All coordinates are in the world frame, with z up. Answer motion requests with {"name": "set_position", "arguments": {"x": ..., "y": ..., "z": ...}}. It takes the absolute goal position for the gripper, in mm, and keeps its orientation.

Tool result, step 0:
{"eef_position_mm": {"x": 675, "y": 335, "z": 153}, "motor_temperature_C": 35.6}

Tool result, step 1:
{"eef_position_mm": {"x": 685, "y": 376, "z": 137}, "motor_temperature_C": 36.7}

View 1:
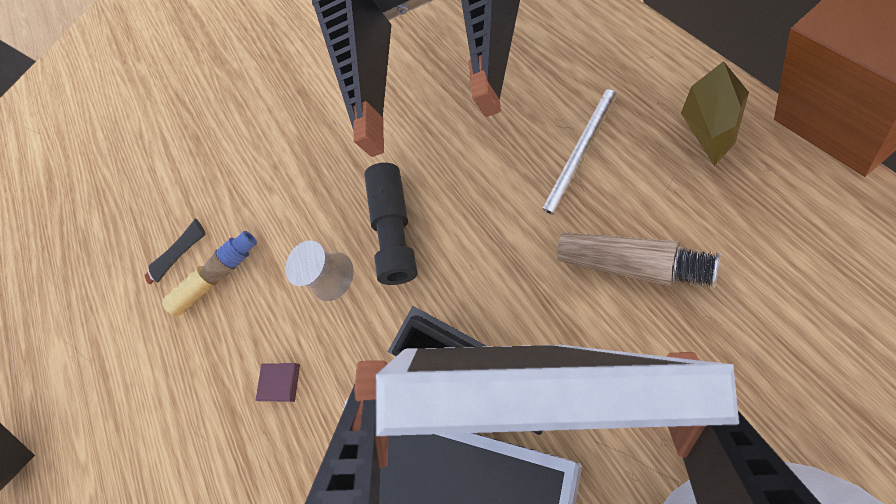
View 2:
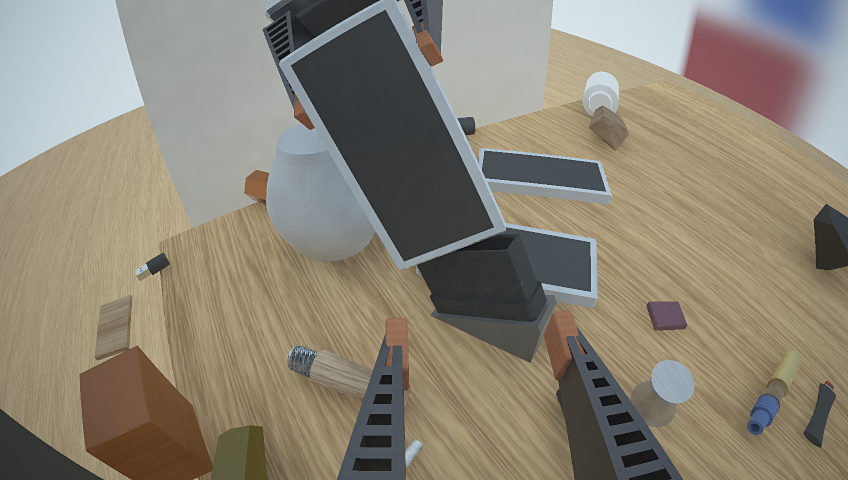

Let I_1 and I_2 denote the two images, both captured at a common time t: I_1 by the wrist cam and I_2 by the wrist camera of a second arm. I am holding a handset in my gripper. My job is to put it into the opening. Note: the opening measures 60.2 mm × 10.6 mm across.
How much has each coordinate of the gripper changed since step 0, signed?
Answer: {"x": 10, "y": 41, "z": -16}
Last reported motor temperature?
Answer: 36.7 C
